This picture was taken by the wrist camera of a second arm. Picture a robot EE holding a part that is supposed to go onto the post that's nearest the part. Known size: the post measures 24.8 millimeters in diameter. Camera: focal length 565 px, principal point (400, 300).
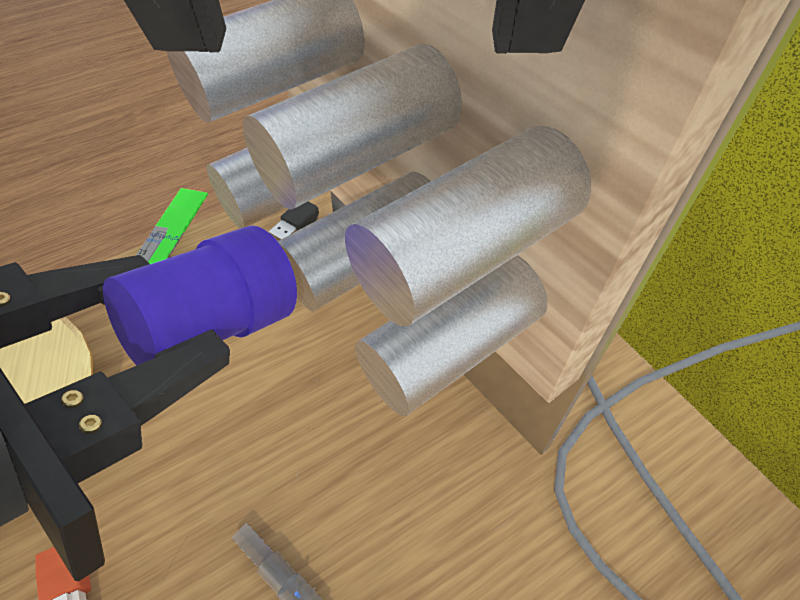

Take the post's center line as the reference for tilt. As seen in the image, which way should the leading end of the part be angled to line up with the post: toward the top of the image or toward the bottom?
top
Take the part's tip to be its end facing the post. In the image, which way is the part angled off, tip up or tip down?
Tip down
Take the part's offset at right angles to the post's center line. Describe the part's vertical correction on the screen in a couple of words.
Move it down
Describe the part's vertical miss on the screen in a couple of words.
Too far up
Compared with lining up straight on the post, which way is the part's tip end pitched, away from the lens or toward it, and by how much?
Away from the lens, 18°
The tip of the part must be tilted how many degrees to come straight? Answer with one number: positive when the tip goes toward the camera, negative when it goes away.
+18°
